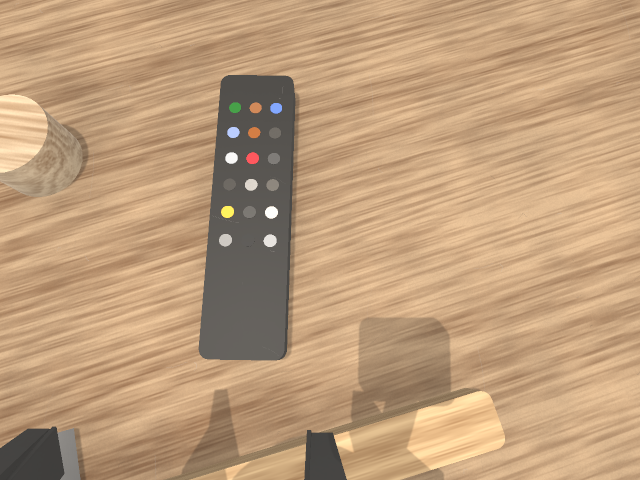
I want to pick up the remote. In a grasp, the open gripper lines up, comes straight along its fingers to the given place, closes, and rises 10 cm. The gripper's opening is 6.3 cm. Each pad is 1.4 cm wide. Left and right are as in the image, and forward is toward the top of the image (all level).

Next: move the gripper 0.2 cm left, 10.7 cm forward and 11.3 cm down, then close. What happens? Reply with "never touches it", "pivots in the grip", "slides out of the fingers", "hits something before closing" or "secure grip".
secure grip
